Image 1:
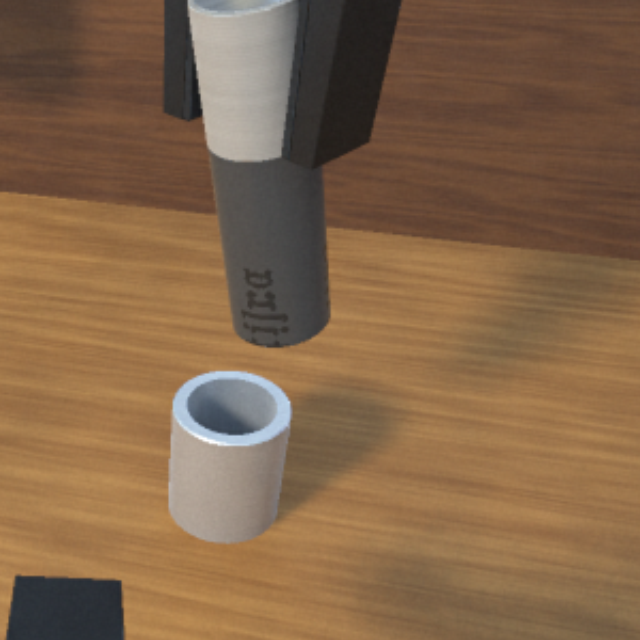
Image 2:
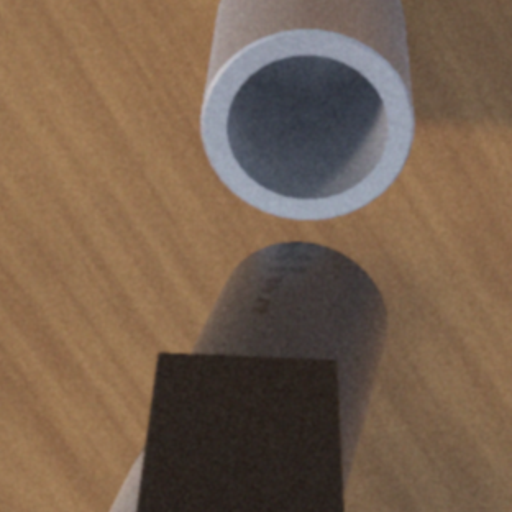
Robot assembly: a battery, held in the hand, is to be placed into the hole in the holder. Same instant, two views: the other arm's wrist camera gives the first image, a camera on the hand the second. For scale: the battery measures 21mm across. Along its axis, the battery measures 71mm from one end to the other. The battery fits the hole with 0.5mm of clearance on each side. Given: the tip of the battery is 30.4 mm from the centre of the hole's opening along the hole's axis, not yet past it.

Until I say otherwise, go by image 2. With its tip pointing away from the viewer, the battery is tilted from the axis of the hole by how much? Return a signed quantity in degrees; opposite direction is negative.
+6
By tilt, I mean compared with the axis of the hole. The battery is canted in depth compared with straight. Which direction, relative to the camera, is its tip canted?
Away from the camera
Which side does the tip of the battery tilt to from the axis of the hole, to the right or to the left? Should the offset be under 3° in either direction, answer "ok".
right
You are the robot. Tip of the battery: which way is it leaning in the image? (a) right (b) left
a
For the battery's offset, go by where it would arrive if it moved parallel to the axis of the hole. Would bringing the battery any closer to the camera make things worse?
No
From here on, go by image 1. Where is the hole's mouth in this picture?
(231, 405)
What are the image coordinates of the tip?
(280, 318)
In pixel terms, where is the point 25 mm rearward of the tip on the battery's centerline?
(271, 218)
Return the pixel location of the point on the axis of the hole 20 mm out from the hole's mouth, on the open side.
(238, 338)
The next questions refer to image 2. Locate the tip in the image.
(303, 319)
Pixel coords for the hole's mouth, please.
(307, 128)
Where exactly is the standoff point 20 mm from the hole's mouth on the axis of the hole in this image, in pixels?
(305, 200)
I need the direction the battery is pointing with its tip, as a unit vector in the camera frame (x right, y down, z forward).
[0.20, -0.31, 0.93]
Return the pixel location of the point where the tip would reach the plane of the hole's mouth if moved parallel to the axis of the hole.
(306, 197)
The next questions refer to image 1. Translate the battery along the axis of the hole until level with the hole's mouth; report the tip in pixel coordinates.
(267, 425)
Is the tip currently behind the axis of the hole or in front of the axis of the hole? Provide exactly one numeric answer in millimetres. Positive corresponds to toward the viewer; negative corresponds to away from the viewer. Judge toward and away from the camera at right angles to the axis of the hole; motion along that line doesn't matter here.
+6
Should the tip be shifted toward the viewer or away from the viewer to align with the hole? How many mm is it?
6 mm away
